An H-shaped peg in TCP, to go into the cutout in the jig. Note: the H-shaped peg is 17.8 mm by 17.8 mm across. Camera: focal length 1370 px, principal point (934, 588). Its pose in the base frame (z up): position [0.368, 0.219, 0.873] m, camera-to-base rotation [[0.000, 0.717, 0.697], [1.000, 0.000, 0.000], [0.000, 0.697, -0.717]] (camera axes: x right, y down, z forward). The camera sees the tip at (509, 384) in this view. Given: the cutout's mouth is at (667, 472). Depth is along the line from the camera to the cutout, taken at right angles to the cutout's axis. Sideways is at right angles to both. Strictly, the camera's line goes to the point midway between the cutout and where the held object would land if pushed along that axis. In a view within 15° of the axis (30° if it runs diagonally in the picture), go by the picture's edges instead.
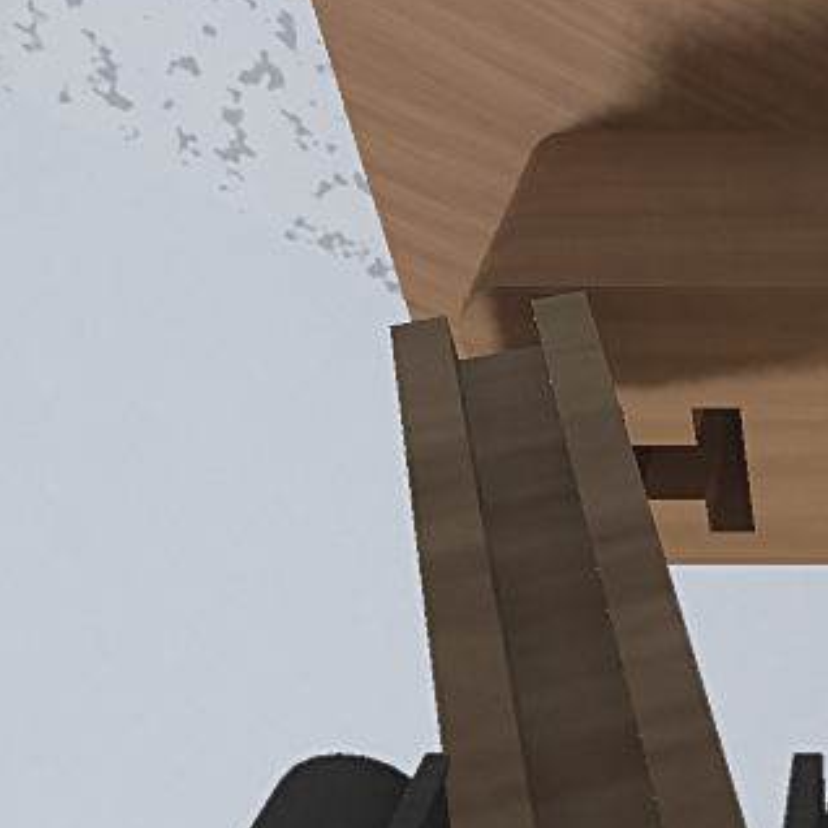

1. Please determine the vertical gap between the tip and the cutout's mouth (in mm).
10.1

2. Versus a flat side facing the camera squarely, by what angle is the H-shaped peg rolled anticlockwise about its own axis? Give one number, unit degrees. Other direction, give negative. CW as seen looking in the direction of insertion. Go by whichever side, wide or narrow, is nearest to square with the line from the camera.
2

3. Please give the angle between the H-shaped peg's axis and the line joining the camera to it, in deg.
35

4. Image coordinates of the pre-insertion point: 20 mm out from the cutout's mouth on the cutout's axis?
(640, 597)

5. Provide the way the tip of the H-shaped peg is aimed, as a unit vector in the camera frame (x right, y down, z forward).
[-0.33, -0.68, 0.66]

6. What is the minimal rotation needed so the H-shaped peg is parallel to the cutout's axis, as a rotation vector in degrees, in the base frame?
[19, -1, 0]

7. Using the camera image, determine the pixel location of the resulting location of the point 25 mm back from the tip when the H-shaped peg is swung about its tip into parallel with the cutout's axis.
(443, 559)

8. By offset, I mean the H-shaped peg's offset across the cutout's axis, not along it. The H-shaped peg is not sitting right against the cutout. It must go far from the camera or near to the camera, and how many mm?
Far from the camera, by 13.6 mm.

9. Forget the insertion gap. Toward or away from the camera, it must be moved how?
Away from the camera

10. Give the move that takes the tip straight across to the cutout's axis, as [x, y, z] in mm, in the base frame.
[19.3, 11.4, 0.0]

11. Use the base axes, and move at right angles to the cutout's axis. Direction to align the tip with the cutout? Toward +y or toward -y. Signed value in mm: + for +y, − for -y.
11.4

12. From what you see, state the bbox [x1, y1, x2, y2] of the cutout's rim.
[576, 407, 753, 532]

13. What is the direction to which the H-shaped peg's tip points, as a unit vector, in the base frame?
[-0.03, -0.33, -0.94]

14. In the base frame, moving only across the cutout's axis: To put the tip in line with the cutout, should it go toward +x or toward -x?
+x

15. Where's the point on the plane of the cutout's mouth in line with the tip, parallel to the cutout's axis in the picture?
(531, 327)

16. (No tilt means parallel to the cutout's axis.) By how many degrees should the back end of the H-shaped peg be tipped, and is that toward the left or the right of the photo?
18°, toward the left.

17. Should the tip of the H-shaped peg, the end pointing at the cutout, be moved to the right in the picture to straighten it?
Yes

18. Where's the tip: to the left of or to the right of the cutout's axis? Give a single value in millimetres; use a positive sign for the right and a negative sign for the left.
-17.8

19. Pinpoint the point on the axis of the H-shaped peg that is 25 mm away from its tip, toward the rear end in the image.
(545, 553)
